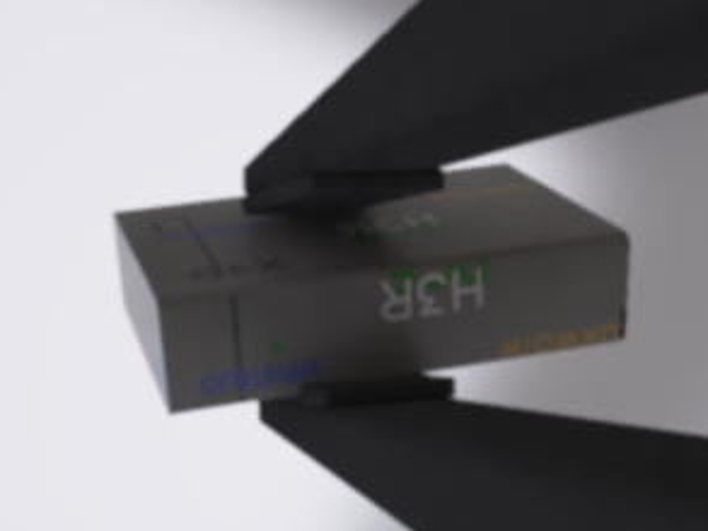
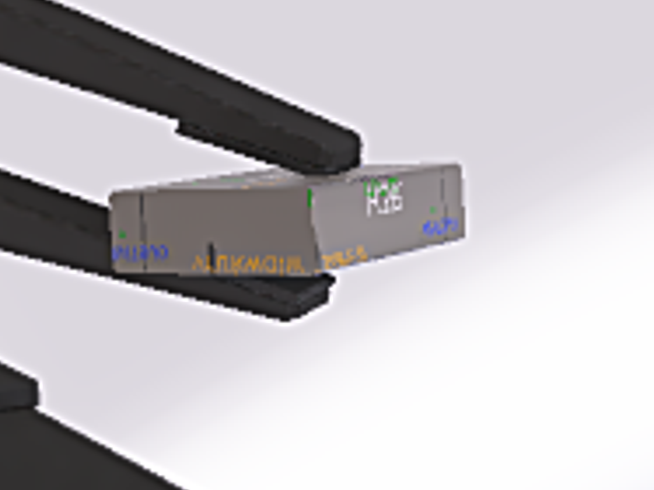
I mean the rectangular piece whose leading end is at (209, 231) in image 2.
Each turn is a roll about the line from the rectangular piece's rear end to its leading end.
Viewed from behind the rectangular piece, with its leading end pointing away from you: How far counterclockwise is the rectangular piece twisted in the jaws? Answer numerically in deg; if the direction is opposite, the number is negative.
-19
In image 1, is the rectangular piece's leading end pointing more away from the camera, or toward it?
Away
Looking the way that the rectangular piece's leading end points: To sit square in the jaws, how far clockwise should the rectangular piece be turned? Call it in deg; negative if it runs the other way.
-19
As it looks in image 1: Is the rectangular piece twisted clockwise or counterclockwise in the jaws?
Clockwise
